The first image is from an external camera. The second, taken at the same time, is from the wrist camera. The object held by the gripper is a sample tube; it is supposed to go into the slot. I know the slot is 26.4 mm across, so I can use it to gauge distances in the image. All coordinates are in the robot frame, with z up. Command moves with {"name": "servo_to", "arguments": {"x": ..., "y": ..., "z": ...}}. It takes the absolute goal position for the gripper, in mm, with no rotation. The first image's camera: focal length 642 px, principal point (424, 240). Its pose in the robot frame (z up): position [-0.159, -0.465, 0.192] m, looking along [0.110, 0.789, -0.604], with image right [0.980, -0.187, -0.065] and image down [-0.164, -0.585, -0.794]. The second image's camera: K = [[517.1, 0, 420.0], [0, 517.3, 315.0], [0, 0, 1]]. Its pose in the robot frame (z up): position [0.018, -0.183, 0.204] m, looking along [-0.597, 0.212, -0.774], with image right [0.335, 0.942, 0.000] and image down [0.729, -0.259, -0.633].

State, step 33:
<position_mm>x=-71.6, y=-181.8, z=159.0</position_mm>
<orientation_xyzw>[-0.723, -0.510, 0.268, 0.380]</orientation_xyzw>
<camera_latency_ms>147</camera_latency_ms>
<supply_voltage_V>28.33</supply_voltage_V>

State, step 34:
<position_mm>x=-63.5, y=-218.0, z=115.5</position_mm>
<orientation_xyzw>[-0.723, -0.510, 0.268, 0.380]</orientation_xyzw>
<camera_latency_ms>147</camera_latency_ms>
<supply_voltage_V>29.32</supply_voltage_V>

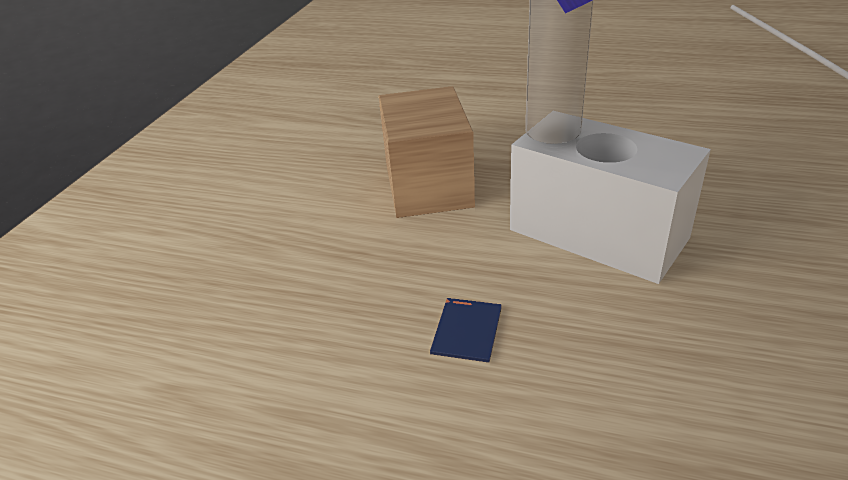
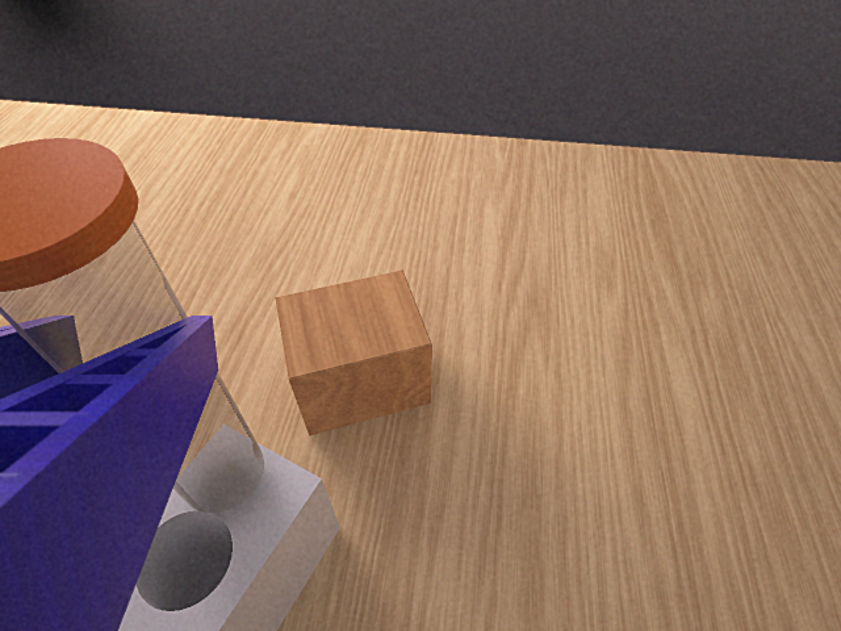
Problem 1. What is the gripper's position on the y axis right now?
-218.0

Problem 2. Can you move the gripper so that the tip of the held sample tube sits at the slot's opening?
{"name": "servo_to", "arguments": {"x": -43.7, "y": -231.9, "z": 111.6}}

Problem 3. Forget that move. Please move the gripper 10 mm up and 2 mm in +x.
{"name": "servo_to", "arguments": {"x": -61.5, "y": -218.0, "z": 125.5}}
